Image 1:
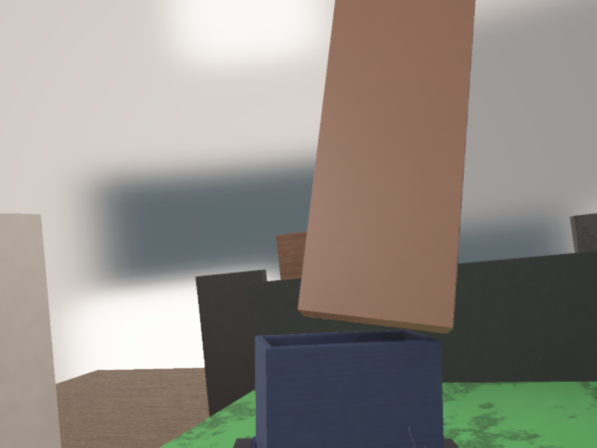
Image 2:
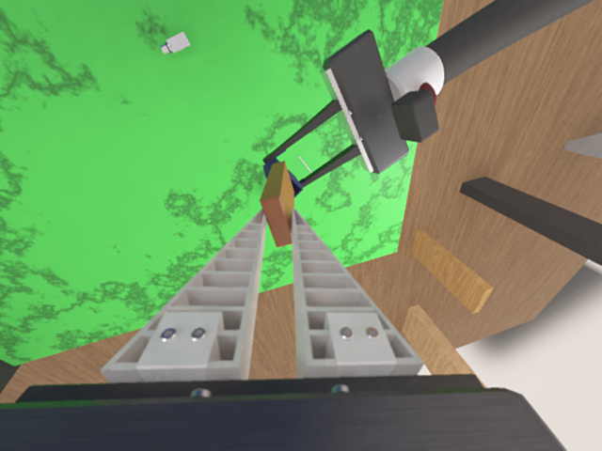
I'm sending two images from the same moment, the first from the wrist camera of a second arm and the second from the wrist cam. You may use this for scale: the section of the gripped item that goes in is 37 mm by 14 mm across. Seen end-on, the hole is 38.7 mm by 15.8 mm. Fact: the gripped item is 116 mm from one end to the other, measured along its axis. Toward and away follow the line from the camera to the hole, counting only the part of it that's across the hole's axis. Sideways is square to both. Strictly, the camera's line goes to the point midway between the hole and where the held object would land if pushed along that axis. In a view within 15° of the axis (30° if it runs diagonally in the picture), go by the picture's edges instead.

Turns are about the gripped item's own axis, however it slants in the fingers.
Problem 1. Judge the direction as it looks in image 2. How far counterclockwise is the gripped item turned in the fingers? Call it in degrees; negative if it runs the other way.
19.0

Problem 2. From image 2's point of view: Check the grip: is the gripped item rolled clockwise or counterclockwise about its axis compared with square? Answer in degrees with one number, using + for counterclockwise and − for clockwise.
19.0
